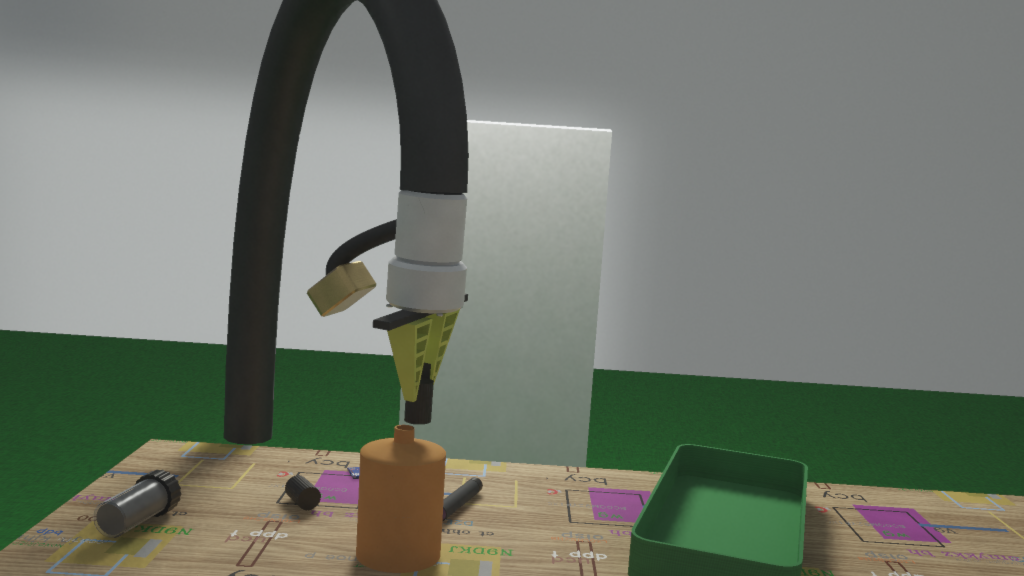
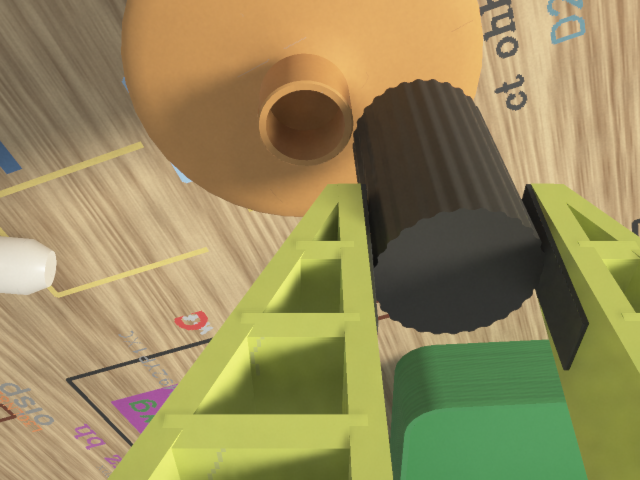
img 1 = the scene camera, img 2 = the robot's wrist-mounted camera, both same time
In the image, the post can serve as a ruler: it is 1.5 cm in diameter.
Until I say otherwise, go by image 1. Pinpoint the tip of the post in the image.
(404, 427)
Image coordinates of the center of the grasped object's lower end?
(417, 420)
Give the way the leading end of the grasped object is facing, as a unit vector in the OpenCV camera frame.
[-0.08, 0.99, 0.15]
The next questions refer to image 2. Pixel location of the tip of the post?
(305, 126)
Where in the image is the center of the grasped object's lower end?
(417, 139)
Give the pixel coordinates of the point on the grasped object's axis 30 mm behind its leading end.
(455, 269)
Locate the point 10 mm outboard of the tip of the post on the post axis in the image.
(306, 160)
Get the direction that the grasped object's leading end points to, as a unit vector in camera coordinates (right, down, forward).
[-0.03, -0.64, 0.77]
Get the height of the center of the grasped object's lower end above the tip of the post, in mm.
1 mm
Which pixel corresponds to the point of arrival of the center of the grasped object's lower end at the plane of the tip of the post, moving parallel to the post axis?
(416, 135)
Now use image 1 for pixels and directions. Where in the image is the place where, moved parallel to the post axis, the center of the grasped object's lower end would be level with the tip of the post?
(417, 422)
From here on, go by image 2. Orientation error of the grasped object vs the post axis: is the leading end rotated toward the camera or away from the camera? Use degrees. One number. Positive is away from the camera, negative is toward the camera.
-1
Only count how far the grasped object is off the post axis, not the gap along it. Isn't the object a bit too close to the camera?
No
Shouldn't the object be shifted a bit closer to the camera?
Yes
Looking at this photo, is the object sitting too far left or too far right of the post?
It's sitting too far right.
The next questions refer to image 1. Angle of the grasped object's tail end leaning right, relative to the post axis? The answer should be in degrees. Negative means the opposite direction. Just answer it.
1
